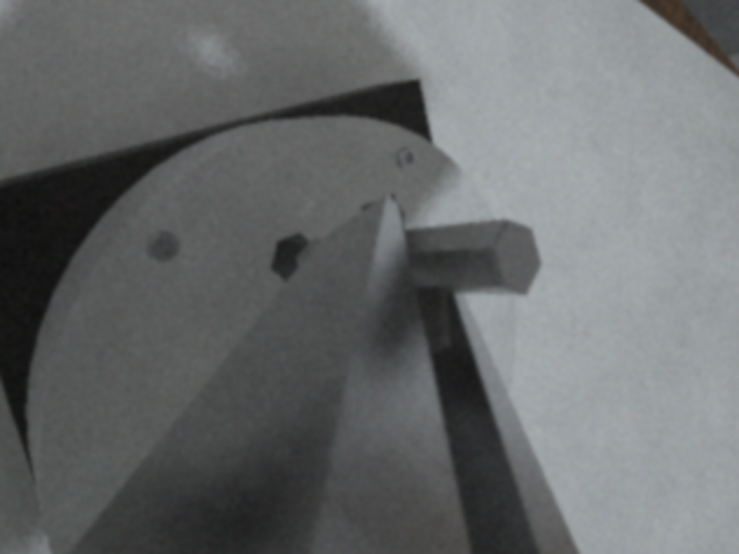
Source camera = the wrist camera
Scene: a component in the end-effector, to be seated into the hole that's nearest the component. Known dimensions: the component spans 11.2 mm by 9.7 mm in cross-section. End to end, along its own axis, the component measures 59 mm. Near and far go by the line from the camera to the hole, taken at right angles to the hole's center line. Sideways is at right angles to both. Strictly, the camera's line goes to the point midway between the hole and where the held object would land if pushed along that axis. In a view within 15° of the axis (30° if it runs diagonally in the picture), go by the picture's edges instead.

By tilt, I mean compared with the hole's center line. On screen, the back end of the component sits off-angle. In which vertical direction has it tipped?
Up

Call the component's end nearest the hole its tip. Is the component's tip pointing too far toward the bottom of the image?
Yes
